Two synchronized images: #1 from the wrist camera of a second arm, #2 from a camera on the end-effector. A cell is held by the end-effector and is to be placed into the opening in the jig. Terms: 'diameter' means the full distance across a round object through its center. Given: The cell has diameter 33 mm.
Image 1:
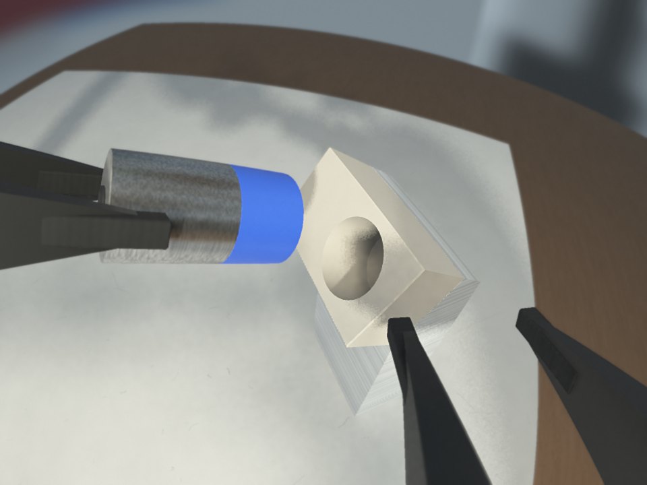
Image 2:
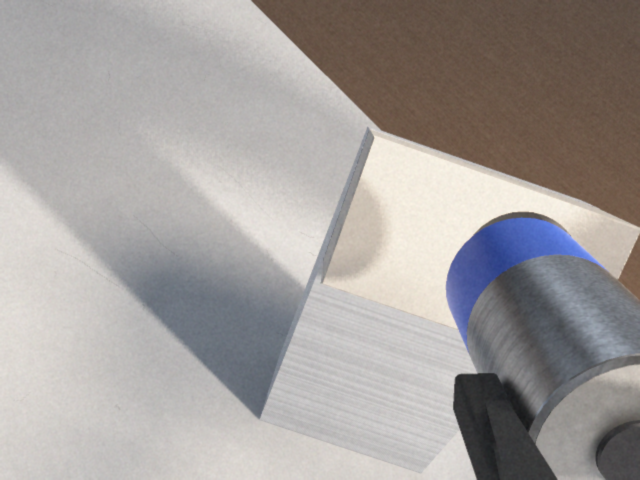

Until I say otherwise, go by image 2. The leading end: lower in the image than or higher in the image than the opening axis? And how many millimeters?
Higher, 6 mm
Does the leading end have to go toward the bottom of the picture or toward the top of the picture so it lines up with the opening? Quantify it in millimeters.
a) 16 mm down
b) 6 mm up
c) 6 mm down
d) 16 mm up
c
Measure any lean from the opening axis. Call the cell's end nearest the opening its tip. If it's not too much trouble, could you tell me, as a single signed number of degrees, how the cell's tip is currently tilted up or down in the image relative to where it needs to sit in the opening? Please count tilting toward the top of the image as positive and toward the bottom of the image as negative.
+8°
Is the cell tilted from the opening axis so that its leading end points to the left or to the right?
Left
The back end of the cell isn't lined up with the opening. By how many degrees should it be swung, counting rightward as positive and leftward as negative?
-3°
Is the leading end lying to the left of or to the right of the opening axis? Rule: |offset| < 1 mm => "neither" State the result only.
Left
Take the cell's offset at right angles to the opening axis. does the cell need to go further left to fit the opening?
no
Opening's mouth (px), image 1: (350, 257)
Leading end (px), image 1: (276, 218)
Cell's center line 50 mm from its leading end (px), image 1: (138, 207)
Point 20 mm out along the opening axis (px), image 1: (313, 250)
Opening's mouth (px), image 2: (519, 270)
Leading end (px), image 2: (515, 283)
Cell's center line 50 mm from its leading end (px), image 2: (602, 407)
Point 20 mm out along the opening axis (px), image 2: (539, 290)
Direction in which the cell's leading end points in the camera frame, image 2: [-0.01, -0.34, 0.94]
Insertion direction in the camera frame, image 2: [0.04, -0.22, 0.97]
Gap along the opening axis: 34 mm
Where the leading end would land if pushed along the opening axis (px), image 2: (485, 250)
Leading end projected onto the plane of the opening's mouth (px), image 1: (341, 235)
